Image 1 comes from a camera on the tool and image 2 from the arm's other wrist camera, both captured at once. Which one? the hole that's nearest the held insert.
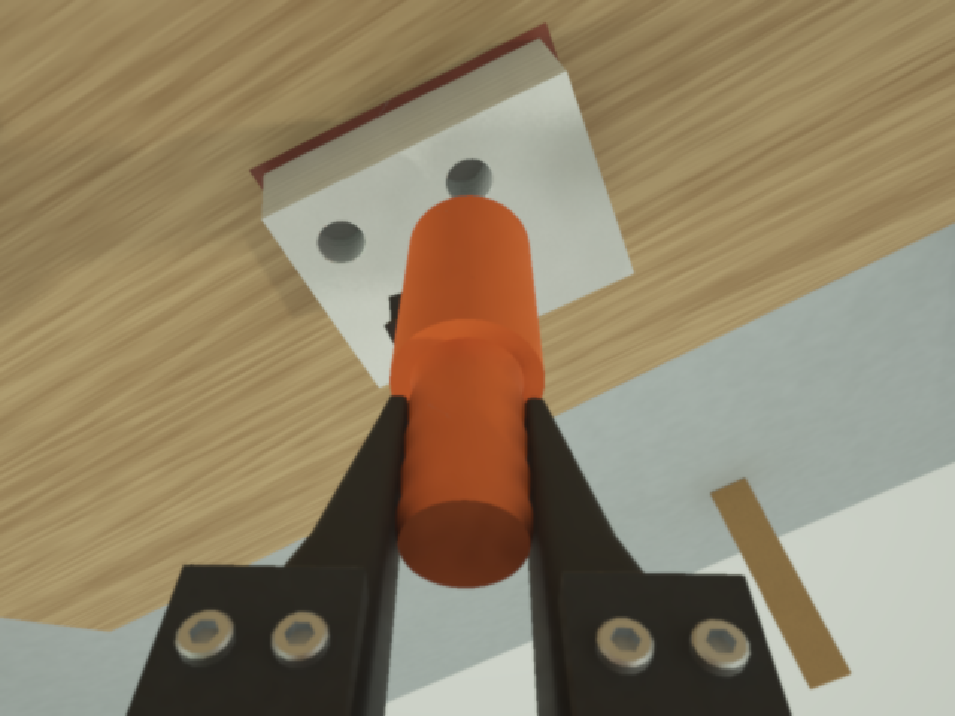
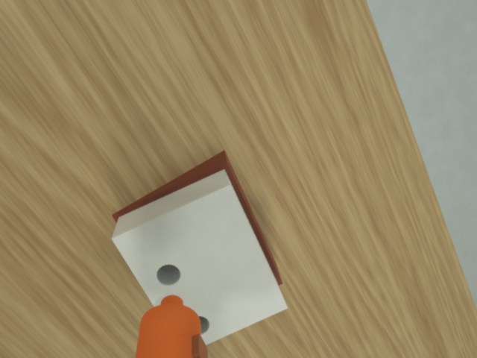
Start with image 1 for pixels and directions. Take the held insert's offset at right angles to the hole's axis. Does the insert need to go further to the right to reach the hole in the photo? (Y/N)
Y
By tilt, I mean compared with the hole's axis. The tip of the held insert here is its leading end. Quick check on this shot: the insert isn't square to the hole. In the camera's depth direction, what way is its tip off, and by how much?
Away from the camera, 6°
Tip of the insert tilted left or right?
Right
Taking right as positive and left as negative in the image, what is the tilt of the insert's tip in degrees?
9°
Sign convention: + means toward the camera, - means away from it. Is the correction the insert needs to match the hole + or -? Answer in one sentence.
The correction is +.
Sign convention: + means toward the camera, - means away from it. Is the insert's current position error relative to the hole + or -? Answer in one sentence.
The error is -.
